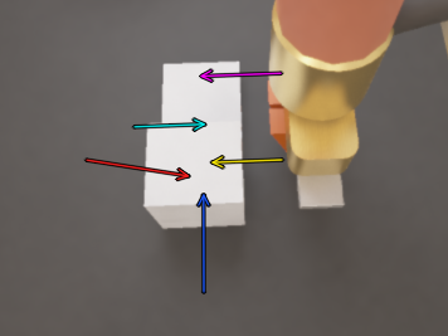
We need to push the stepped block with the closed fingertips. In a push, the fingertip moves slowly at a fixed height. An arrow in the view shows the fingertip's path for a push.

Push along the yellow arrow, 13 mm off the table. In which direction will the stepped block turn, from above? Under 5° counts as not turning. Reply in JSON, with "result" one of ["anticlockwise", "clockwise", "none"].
{"result": "none"}
